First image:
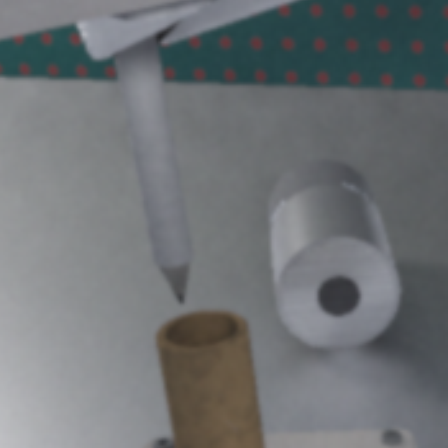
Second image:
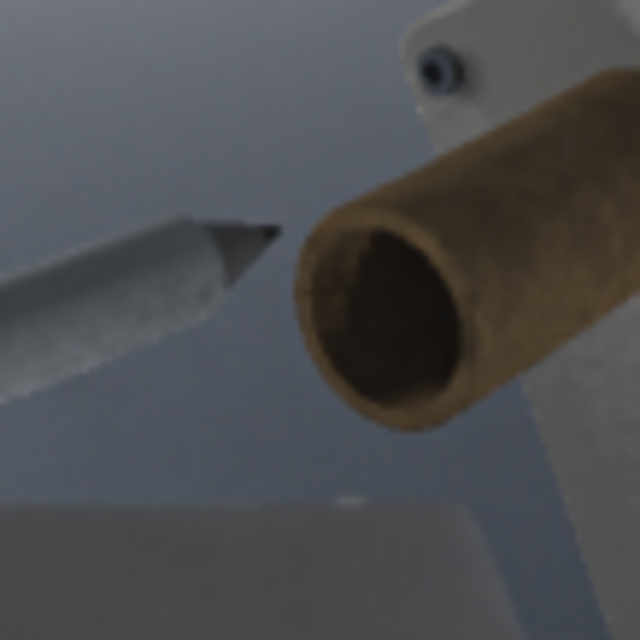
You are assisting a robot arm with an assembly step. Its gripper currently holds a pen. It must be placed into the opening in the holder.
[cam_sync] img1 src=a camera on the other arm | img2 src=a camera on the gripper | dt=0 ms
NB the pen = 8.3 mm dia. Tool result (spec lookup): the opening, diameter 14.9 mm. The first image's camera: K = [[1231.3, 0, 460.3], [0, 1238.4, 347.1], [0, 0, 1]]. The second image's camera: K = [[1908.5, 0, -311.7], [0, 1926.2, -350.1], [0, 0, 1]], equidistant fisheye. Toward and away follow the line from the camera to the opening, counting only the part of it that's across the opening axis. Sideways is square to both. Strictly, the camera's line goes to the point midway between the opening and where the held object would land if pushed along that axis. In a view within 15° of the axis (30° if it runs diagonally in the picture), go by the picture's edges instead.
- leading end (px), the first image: (181, 303)
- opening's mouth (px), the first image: (201, 329)
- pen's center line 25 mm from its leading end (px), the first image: (161, 189)
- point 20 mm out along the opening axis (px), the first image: (187, 238)
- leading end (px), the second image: (277, 230)
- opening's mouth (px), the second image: (383, 320)
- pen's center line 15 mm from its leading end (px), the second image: (136, 287)
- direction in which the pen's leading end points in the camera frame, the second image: [0.86, -0.09, 0.49]
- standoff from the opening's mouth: 2 mm
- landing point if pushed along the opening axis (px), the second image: (290, 224)
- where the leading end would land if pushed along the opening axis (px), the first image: (182, 309)

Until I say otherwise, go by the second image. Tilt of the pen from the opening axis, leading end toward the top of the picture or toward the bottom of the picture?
down

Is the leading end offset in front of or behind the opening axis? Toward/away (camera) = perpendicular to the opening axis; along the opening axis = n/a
behind

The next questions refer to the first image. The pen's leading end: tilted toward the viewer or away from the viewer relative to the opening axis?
toward

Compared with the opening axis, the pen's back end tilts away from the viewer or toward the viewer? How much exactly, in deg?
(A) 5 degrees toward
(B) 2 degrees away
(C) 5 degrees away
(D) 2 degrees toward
B
